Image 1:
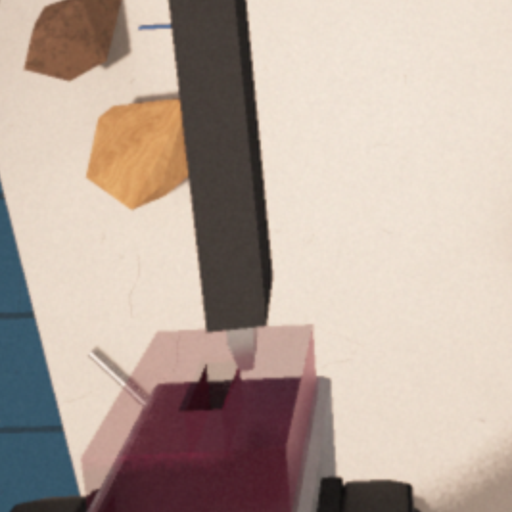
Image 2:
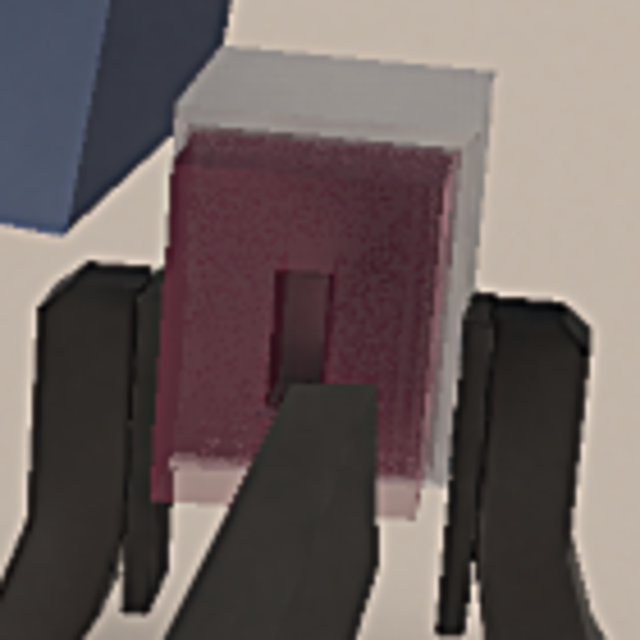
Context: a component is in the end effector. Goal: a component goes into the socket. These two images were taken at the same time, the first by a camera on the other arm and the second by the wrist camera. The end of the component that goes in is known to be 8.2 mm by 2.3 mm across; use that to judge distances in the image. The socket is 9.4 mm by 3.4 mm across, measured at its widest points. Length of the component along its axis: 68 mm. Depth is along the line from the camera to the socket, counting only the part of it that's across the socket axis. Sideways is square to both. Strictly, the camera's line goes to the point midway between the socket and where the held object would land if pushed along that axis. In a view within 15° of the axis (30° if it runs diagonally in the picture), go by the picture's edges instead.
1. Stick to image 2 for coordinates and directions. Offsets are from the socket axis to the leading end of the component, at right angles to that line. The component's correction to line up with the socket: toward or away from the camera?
Toward
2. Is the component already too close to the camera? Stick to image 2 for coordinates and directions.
No
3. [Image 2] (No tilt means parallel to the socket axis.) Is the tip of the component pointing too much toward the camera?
No
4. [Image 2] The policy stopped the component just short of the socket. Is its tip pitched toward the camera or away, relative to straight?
Its tip is pitched away from the camera.
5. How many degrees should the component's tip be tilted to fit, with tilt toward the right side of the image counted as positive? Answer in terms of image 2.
-2°
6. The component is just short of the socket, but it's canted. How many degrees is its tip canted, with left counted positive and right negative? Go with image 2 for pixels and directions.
-2°
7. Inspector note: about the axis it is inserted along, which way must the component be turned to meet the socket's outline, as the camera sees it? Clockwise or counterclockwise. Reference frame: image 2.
clockwise
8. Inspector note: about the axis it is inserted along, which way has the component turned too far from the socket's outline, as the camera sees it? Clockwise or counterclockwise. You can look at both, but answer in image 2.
counterclockwise
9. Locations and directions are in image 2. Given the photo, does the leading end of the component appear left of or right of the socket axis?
Right
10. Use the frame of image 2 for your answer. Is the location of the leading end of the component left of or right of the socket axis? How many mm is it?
Right, 5 mm
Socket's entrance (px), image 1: [213, 381]
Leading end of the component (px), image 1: [248, 360]
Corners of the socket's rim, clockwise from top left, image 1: [206, 359], [239, 357], [220, 406], [183, 408]
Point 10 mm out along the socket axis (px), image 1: [204, 287]
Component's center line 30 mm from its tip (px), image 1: [214, 38]
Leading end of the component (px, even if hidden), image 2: [350, 437]
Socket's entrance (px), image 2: [295, 345]
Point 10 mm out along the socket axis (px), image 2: [267, 412]
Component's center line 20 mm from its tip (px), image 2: [289, 590]
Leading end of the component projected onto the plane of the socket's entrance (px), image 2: [360, 408]
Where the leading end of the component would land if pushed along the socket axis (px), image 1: [251, 401]
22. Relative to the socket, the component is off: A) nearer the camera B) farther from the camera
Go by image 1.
A
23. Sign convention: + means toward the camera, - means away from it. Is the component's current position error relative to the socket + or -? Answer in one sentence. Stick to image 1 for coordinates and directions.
The error is +.
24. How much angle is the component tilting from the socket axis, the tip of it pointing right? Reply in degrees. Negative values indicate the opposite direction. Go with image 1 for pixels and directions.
1
